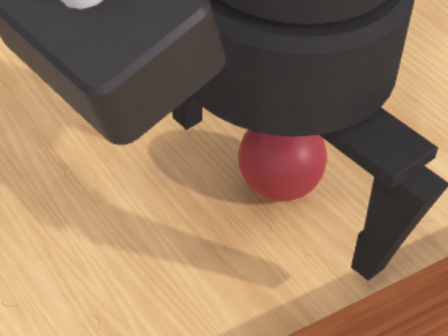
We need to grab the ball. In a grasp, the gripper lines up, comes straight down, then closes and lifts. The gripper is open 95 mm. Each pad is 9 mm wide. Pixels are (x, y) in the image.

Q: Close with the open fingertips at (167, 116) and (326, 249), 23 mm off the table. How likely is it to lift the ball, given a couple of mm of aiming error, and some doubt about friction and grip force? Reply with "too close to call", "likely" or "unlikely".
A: unlikely
